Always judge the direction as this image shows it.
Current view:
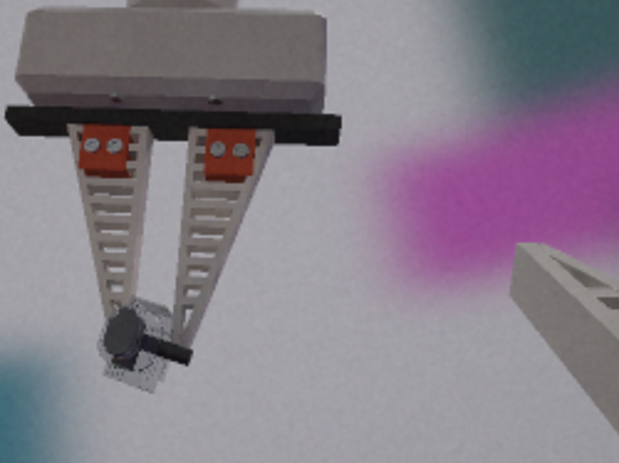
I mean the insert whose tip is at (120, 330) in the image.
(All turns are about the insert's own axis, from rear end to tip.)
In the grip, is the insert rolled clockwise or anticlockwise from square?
Clockwise
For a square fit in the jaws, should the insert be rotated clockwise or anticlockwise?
Anticlockwise
